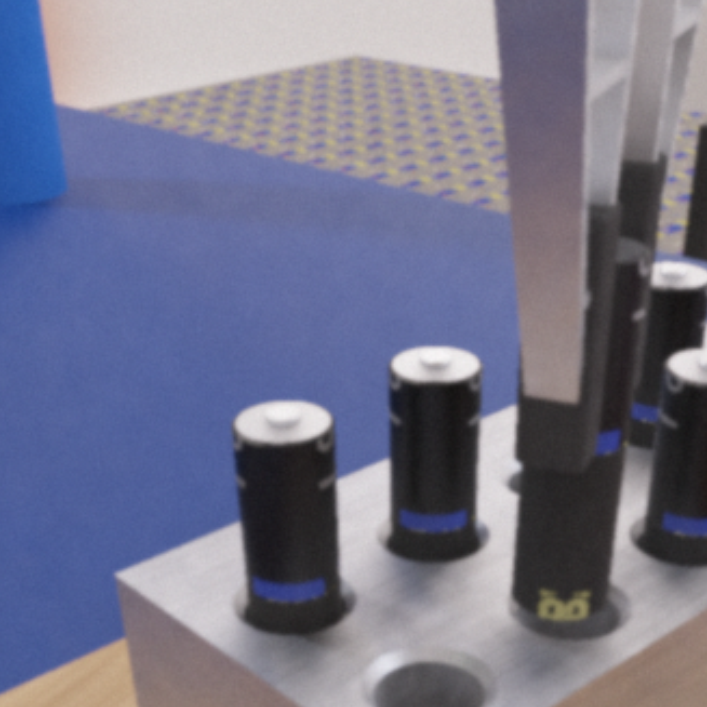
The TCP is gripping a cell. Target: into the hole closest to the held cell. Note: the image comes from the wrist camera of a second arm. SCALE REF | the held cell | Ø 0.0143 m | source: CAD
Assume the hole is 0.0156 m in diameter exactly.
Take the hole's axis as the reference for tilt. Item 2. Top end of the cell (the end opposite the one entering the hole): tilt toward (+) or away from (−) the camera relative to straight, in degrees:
-4°

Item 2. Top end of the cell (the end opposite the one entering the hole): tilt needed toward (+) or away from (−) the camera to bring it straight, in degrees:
4°

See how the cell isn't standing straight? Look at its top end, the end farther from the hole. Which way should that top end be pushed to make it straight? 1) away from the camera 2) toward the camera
2

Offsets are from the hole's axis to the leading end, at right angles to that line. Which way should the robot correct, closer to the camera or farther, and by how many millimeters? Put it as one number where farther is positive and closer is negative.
+3.3 mm

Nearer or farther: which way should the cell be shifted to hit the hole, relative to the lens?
Farther

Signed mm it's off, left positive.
1.6 mm

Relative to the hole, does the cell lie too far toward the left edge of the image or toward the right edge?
It lies too far toward the left edge.

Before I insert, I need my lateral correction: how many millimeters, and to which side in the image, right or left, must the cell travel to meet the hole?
1.6 mm, right
